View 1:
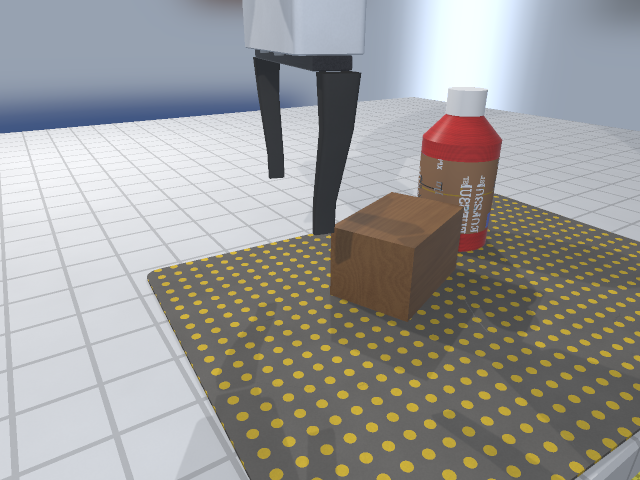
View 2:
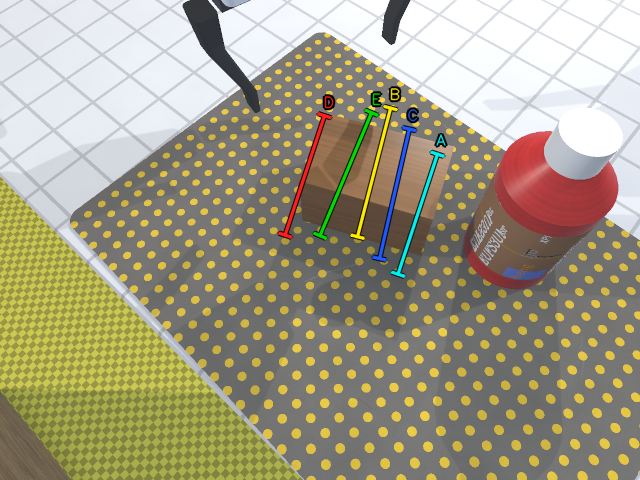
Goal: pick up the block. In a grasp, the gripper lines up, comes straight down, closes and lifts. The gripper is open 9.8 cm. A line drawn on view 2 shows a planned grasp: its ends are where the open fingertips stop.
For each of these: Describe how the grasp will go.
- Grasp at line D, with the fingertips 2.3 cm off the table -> It slips out as the fingers close.
